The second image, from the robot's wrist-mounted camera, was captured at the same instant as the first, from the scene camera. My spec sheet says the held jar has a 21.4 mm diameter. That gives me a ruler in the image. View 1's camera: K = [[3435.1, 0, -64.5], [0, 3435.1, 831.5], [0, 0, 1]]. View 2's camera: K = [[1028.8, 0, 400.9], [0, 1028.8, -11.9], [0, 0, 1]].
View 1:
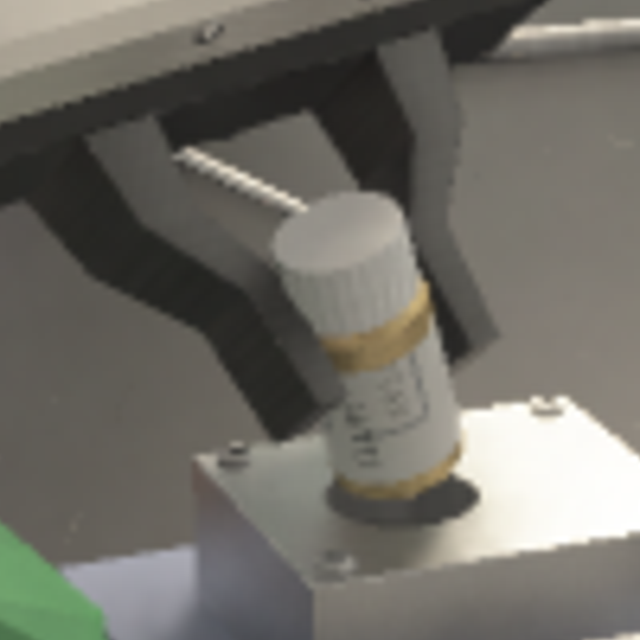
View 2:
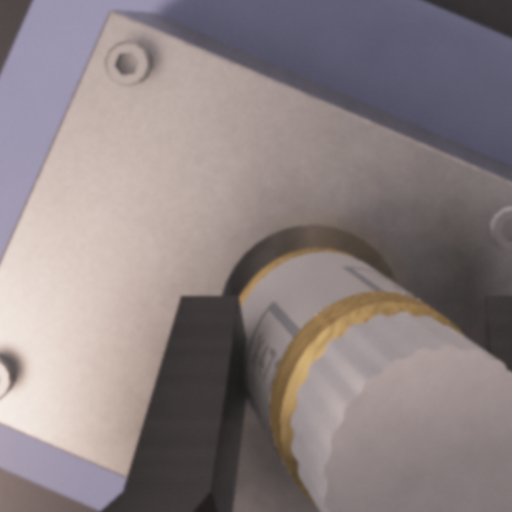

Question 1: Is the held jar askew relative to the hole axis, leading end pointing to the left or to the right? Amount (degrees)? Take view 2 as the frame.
18.1° left

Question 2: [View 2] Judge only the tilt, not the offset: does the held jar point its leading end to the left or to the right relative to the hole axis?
left

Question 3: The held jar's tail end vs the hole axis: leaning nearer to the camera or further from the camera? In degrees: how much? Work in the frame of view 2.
6.9° nearer

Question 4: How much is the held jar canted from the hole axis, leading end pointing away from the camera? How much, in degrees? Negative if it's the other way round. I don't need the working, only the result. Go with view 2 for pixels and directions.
6.9
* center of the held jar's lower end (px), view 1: (401, 464)
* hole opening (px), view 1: (401, 495)
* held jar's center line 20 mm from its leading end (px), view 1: (373, 364)
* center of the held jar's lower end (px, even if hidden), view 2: (308, 330)
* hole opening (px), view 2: (311, 318)
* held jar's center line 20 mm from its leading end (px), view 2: (353, 377)
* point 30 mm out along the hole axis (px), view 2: (286, 400)
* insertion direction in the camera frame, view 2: [0.00, 0.04, 1.00]
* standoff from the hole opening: 5.5 mm
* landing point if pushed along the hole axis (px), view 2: (312, 318)
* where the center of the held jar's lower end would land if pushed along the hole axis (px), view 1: (401, 496)

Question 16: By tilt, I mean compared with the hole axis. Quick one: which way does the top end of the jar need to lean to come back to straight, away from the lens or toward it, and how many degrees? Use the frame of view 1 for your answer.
Away from the lens, 14.7°

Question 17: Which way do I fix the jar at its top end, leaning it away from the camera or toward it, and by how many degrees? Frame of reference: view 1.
Away from the camera, 14.7°
